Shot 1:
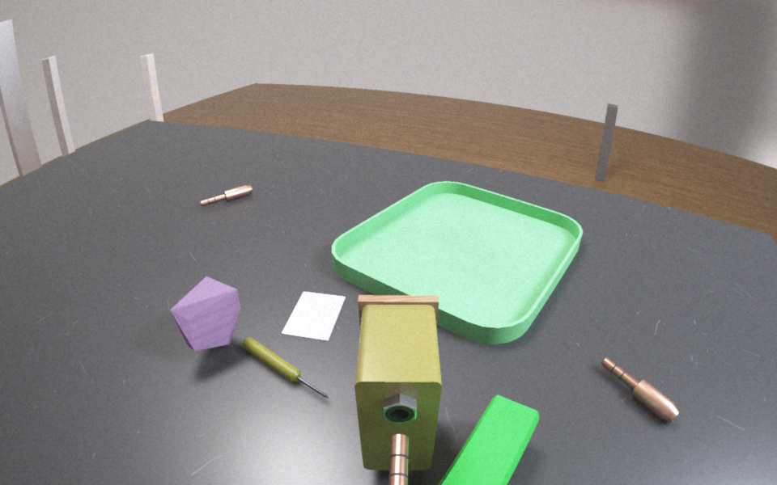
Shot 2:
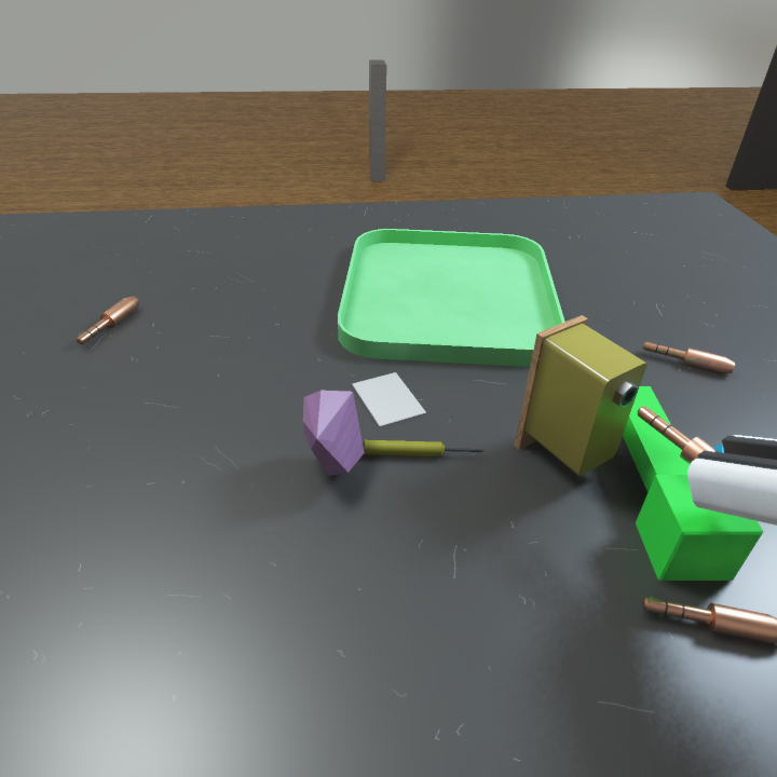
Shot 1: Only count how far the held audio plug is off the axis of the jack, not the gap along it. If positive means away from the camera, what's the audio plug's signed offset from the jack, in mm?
+3 mm
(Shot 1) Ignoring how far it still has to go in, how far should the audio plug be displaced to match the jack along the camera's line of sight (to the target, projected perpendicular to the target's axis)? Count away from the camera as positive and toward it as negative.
-3 mm
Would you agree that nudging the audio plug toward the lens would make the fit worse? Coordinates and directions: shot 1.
No
